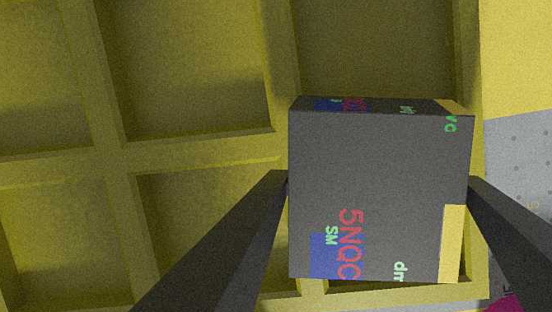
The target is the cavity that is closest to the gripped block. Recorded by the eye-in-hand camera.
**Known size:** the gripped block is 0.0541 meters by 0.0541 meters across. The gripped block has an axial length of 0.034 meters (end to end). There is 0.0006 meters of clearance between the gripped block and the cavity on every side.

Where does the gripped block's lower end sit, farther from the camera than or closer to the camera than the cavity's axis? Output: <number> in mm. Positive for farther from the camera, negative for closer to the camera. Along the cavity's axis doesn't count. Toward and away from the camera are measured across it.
-21.3

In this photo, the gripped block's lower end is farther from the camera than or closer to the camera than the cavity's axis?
Closer

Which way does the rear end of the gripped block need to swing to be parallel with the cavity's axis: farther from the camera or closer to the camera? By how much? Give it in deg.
0°

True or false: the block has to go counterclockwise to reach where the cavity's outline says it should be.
True.

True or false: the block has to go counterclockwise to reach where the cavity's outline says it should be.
True.

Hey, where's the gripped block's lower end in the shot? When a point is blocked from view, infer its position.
x=371, y=170

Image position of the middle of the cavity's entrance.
x=391, y=219

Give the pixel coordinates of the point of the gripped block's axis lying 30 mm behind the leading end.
x=376, y=196

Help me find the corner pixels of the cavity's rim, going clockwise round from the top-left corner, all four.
x=310, y=158, x=460, y=142, x=467, y=277, x=328, y=289

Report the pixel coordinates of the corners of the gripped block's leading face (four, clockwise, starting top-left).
x=298, y=94, x=451, y=99, x=438, y=240, x=297, y=235

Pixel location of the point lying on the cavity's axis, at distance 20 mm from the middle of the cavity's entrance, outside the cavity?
x=395, y=241

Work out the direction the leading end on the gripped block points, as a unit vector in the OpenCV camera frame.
[0.02, -0.28, 0.96]

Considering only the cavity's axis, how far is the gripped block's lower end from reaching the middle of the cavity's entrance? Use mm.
1.7 mm

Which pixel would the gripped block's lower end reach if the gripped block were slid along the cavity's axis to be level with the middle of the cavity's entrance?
x=371, y=169

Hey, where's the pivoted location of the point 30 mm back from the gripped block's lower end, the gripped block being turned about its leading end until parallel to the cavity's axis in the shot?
x=374, y=197
